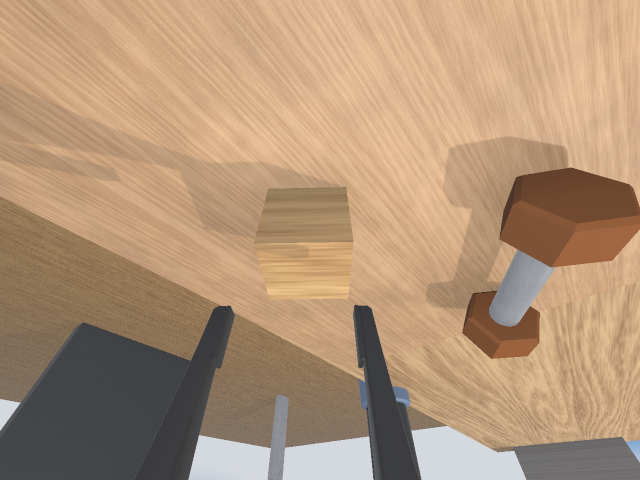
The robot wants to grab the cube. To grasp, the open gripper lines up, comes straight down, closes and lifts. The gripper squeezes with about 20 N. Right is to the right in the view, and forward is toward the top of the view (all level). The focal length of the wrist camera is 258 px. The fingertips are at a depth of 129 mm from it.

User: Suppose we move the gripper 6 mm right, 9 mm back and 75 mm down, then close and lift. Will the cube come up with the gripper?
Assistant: Yes.

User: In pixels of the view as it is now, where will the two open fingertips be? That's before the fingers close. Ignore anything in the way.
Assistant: [268, 225] and [350, 225]

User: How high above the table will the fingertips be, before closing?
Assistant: 7 mm
